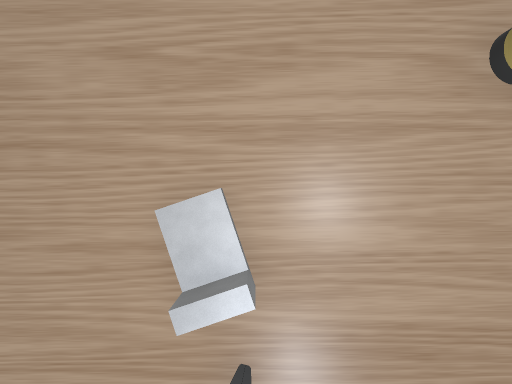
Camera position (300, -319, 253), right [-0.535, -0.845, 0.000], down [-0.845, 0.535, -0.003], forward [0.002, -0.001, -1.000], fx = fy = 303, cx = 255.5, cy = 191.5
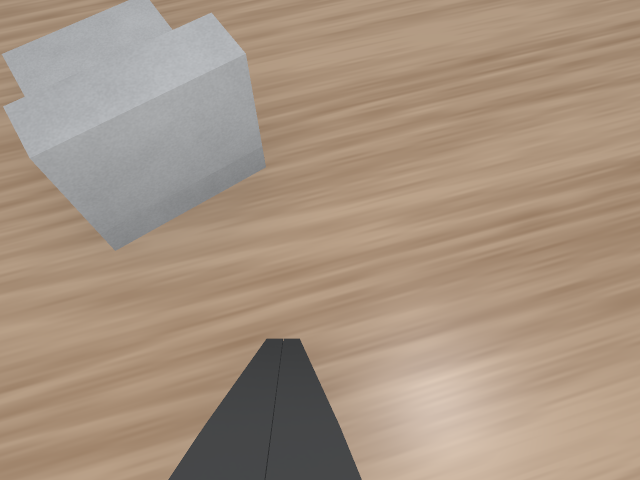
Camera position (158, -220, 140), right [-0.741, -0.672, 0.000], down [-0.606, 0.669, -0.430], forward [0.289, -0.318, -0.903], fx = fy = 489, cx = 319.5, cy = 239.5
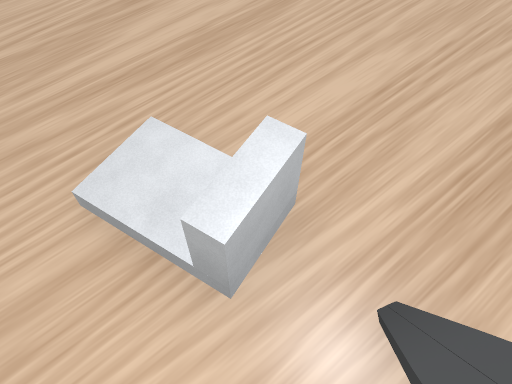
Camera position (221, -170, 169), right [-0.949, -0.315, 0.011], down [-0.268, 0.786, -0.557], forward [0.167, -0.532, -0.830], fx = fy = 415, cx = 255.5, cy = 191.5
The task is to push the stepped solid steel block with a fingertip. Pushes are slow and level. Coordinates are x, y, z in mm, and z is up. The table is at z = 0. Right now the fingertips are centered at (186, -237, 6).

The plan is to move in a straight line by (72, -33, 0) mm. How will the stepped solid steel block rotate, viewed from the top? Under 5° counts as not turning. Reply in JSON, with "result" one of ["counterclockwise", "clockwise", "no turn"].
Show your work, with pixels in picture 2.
The push goes from (283, 345) to (198, 133).
In picture 2, it goes mostly up.
The center of mass is at (138, 116). Projected to the push's height, it's at (148, 136).
The push's line passes right of the center of mass.
Pushing up, right of the center of mass, turns it counterclockwise.
Answer: {"result": "counterclockwise"}
